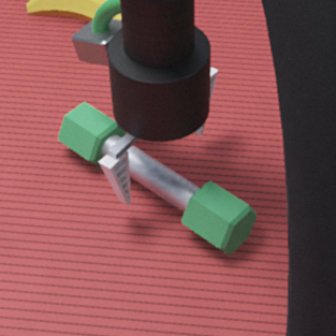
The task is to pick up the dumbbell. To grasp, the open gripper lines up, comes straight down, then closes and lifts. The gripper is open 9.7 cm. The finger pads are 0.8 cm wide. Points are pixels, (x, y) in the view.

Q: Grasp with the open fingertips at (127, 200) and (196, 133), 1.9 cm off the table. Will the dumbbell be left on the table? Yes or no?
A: No
